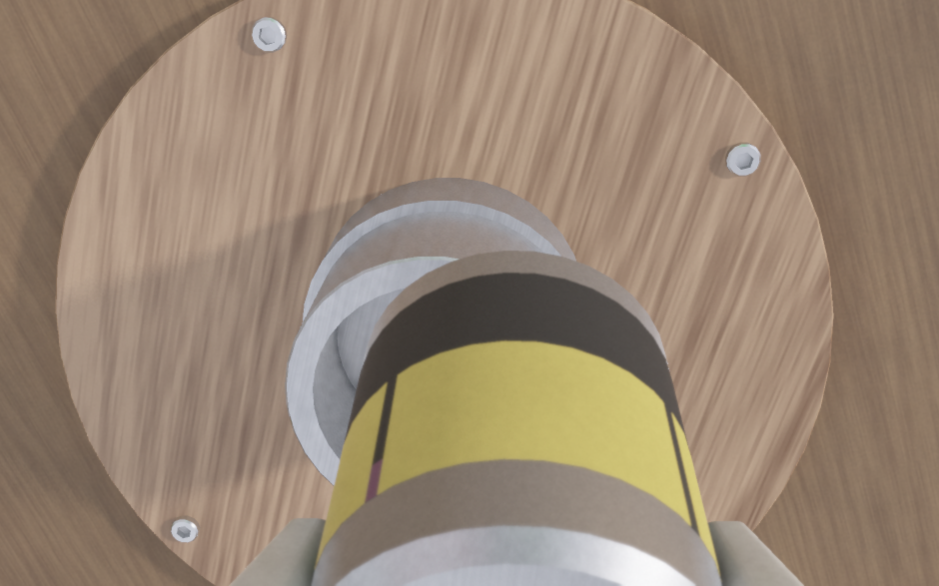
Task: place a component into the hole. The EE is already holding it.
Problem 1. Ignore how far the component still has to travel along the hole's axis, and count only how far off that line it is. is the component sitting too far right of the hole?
yes
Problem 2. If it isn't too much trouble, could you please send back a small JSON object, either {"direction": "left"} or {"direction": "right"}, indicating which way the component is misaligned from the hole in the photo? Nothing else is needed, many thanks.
{"direction": "right"}
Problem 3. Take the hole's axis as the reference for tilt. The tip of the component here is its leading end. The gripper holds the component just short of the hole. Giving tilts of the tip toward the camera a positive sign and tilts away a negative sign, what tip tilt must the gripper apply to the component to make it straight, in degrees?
-9°
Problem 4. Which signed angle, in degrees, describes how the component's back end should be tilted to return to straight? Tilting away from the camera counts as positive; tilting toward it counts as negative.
-9°
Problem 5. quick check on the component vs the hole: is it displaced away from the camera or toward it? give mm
toward the camera, 20 mm
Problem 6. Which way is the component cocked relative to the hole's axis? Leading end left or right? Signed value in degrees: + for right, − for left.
-1
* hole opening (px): (435, 400)
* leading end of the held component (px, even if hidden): (514, 373)
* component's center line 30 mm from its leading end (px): (515, 547)
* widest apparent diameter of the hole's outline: 247 px
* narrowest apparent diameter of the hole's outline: 216 px
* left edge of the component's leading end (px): (381, 362)
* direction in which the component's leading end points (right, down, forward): [0.04, -0.51, 0.86]
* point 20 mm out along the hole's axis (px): (424, 468)
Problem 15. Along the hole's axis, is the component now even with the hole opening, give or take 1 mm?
no
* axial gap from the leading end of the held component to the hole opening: 26 mm
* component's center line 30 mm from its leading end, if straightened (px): (513, 511)
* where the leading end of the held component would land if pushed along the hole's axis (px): (514, 295)
